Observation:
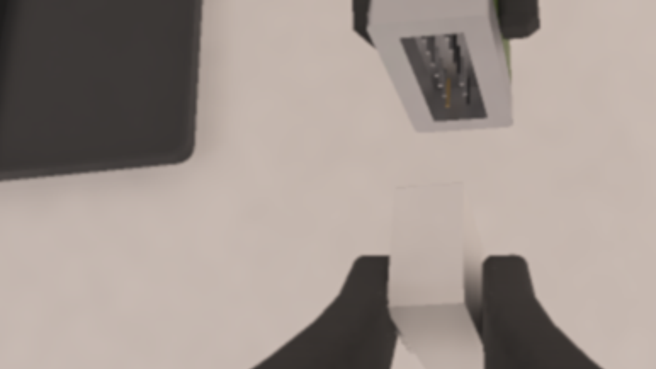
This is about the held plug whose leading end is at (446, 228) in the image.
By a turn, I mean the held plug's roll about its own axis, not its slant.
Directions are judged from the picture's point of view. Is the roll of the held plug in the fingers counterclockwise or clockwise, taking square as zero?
counterclockwise
